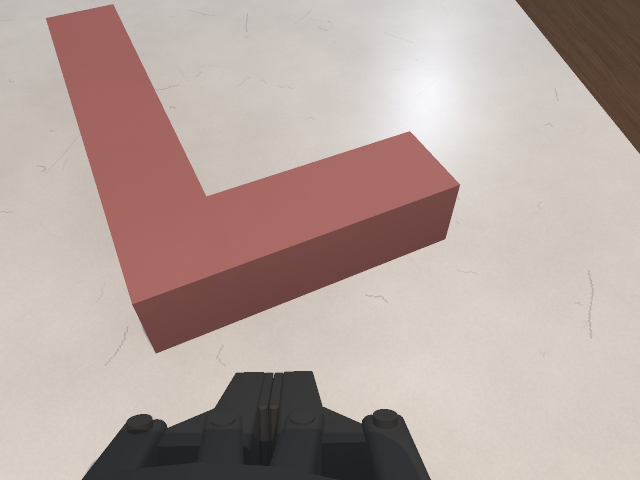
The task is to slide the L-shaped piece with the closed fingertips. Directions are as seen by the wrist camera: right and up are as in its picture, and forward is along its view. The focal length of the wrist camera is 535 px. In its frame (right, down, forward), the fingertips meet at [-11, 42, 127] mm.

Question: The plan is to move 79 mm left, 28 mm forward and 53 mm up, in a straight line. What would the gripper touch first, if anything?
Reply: The L-shaped piece

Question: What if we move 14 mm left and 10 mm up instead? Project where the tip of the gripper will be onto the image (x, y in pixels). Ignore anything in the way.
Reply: [217, 376]

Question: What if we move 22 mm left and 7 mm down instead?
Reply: [181, 445]
